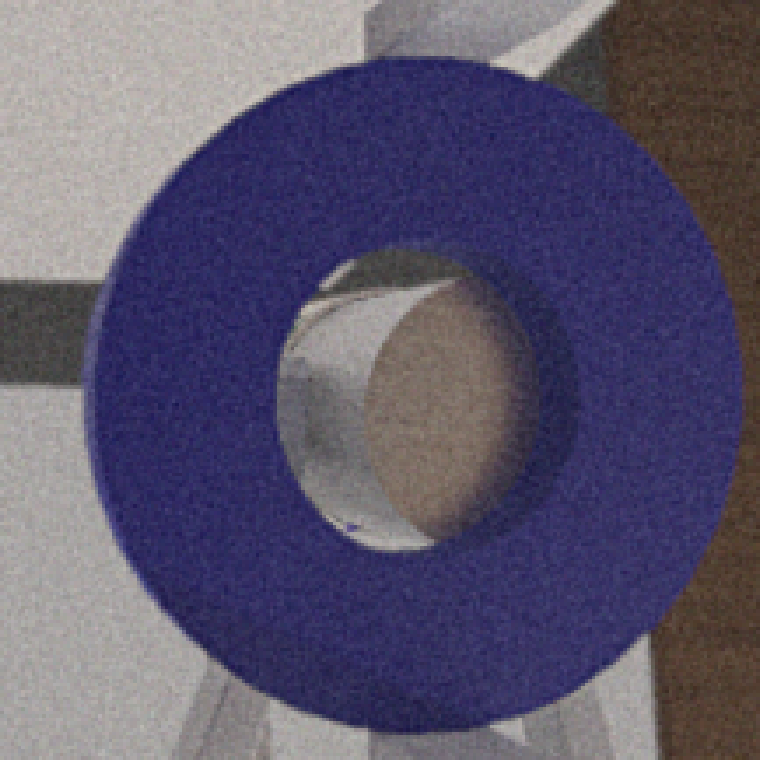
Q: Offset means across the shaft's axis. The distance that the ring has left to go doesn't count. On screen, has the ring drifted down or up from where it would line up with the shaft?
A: Up
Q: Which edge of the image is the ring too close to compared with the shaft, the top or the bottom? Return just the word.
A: top
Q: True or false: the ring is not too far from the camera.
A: True
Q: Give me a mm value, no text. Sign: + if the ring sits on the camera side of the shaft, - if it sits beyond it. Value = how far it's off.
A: 9
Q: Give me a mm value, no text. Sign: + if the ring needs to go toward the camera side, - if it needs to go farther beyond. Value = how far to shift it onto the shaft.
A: -9
